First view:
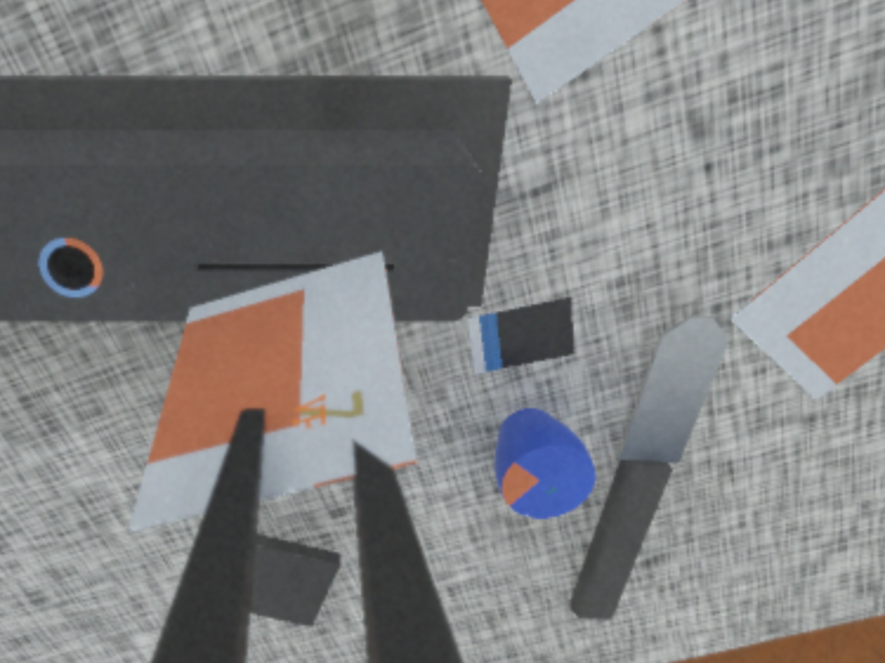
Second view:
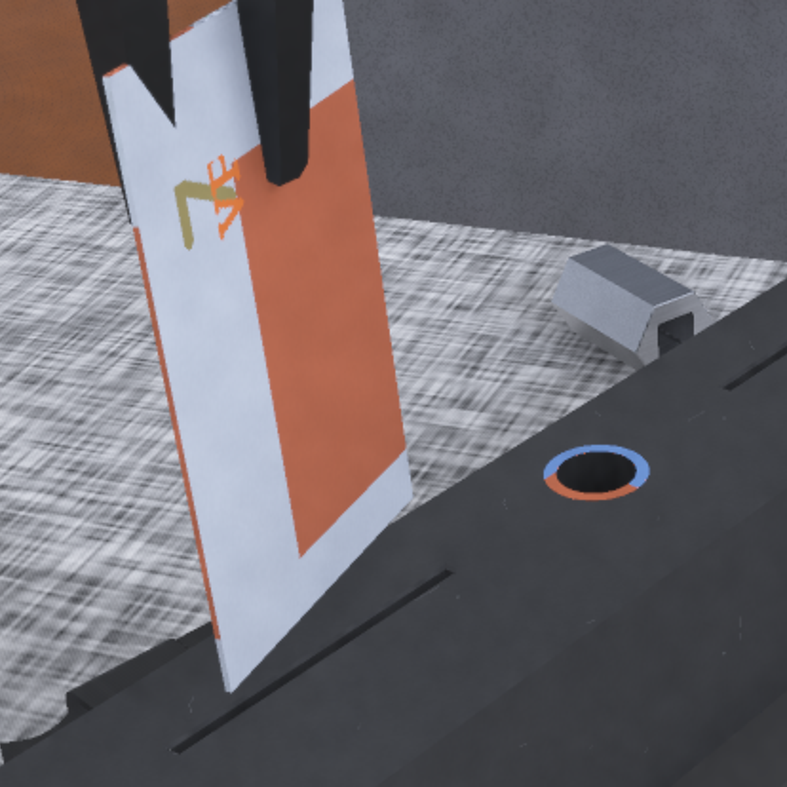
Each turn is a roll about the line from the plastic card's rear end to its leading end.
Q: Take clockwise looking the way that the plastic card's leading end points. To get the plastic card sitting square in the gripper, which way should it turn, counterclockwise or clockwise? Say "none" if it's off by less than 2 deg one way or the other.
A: clockwise

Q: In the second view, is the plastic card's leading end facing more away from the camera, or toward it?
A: away

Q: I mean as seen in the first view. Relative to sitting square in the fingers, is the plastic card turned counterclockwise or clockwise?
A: counterclockwise

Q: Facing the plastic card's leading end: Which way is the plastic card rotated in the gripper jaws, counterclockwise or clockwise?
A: clockwise
